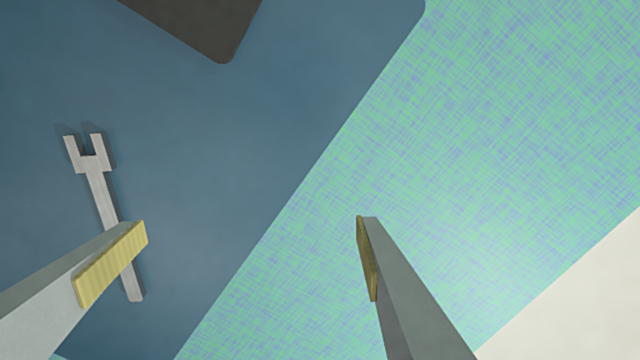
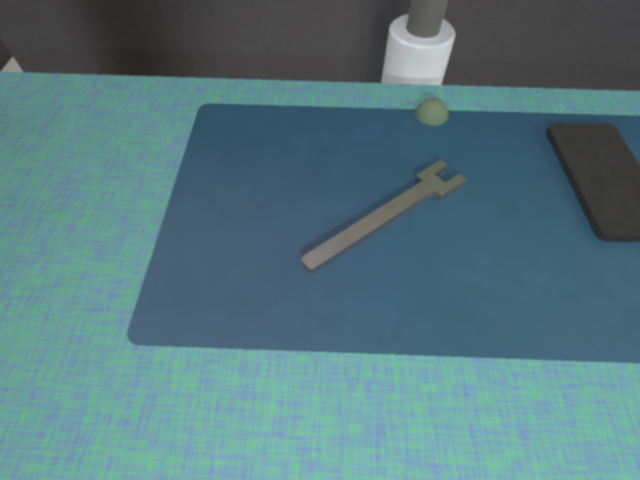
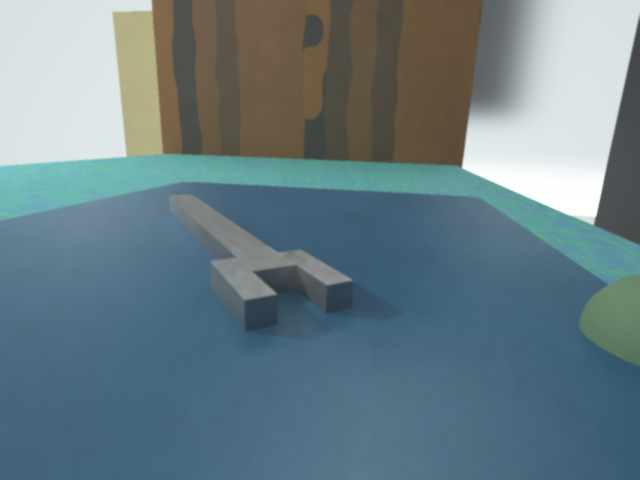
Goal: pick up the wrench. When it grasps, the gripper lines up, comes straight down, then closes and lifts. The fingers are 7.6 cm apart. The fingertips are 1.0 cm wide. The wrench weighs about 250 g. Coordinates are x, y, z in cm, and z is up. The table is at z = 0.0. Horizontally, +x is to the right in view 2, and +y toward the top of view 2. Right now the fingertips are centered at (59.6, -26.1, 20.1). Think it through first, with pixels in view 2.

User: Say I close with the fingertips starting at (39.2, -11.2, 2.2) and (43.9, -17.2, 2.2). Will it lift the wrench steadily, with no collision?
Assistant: Open fingertips: (364, 166) and (419, 214)
Their height above the table: 2.2 cm
Way in: clear.
Between the pads: nothing. They close 1.3 cm short of it.
Answer: No.
